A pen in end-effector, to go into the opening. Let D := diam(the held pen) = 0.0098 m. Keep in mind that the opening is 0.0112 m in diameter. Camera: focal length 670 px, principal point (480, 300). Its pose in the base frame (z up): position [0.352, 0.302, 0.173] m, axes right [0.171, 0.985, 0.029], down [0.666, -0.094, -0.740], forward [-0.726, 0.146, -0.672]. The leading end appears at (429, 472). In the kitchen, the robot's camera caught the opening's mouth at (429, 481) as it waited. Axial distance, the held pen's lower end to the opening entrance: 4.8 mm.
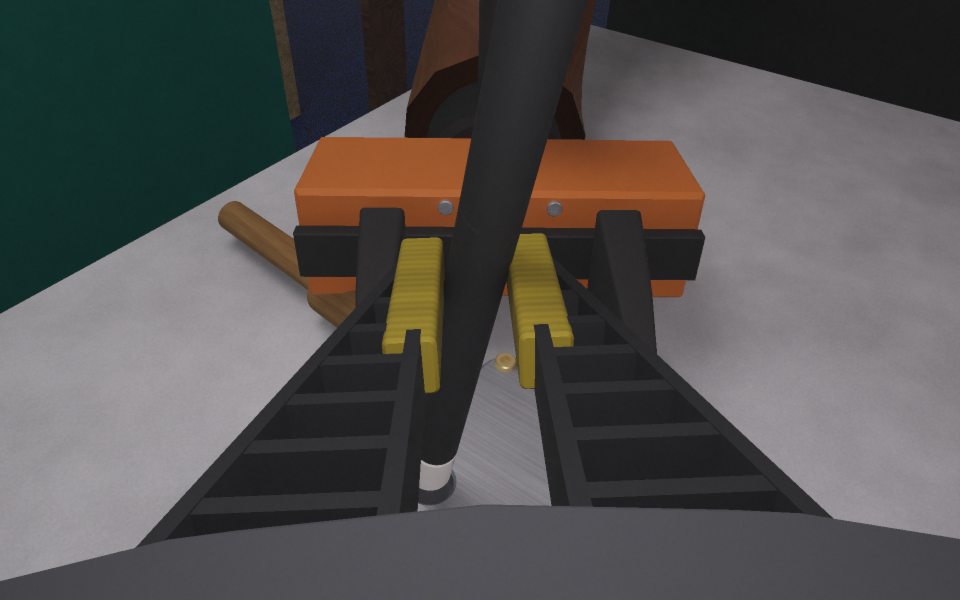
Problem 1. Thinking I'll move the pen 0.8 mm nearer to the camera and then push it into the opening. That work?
No. That move goes the wrong way. Tilt the pen's upper end 8 degrees to the left and 6 degrees further from the camera, pivoting on its leading end. Move the pen 0.8 mm further from the camera. Then push it straight in.
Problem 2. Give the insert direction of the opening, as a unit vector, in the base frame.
[0.00, 0.00, -1.00]
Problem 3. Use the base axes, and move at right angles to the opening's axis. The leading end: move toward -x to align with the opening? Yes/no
Yes
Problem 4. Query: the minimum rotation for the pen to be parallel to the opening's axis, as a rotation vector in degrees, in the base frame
[7, -7, 0]
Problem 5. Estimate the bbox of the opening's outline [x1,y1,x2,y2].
[406, 461, 453, 502]
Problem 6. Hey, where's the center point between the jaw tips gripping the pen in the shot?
(474, 258)
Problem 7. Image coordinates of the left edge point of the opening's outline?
(406, 483)
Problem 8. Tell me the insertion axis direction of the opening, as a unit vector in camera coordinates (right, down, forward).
[-0.03, 0.74, 0.67]
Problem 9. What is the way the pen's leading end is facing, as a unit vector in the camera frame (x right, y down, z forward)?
[-0.17, 0.66, 0.73]
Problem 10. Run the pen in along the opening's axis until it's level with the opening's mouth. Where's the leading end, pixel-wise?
(429, 484)
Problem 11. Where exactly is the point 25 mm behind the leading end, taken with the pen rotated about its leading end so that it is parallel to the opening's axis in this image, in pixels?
(426, 403)
